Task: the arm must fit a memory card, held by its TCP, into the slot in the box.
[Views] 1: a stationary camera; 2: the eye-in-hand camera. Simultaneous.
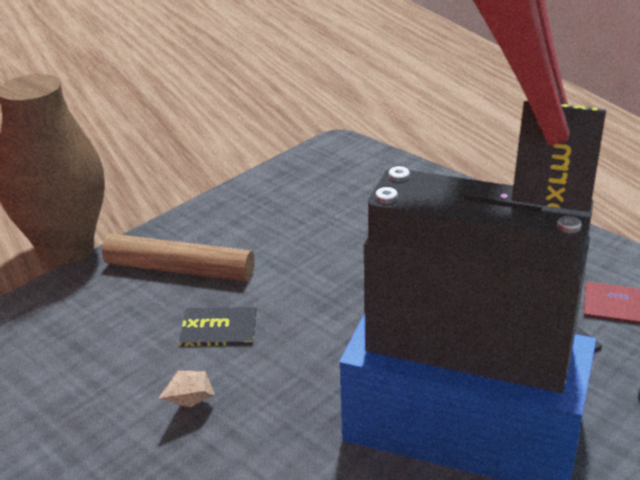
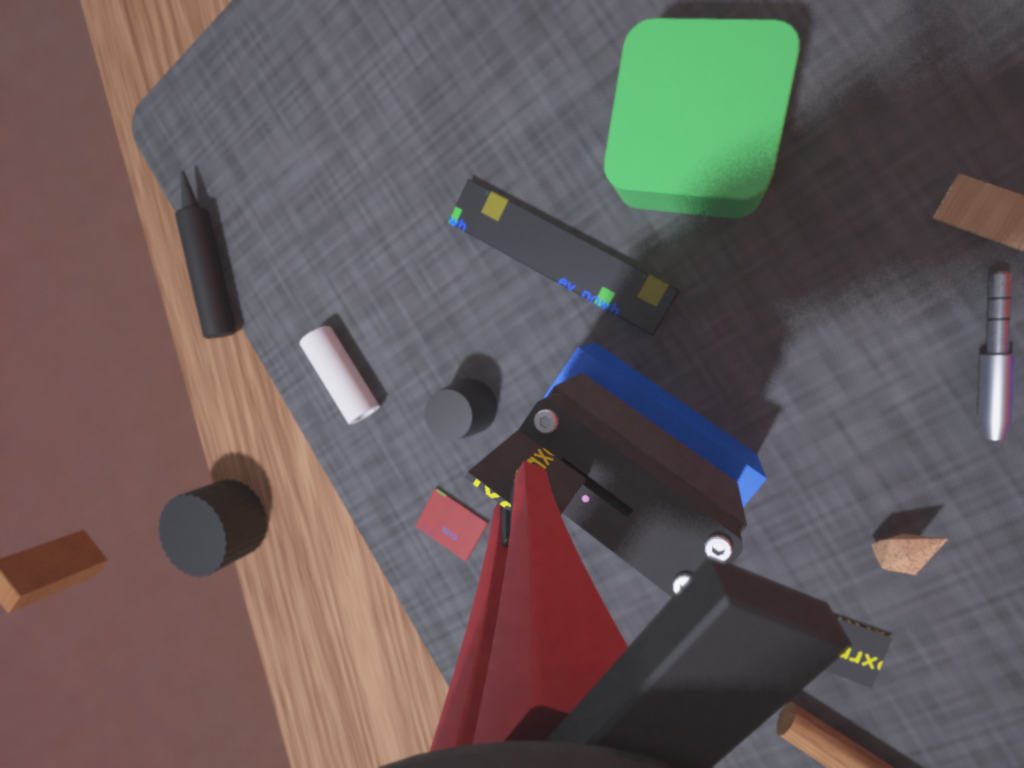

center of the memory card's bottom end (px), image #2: (550, 456)
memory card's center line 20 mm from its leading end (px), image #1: (559, 144)
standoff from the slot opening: 2.0 mm
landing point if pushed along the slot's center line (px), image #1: (549, 211)

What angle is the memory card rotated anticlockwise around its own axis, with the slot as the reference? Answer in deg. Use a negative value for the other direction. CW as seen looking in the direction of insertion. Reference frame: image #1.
1
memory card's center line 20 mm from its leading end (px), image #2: (524, 484)
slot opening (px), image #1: (501, 203)

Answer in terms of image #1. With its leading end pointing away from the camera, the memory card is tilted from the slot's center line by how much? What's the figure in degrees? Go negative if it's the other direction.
-10

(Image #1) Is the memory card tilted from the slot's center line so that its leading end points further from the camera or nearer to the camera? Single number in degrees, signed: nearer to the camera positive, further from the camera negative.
10

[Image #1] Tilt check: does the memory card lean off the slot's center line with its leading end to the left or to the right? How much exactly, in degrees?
1 degree left
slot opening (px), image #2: (594, 486)

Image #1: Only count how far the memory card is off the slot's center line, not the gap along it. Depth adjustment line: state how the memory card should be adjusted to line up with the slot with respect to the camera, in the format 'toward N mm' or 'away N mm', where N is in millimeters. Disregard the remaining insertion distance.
away 1.8 mm
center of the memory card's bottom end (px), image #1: (550, 205)
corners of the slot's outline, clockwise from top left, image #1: (463, 195), (542, 207), (540, 212), (461, 200)
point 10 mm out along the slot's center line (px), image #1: (504, 176)
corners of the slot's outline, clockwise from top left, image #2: (561, 456), (633, 510), (627, 518), (556, 464)
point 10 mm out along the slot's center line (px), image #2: (588, 497)
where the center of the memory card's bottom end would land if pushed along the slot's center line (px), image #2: (552, 454)
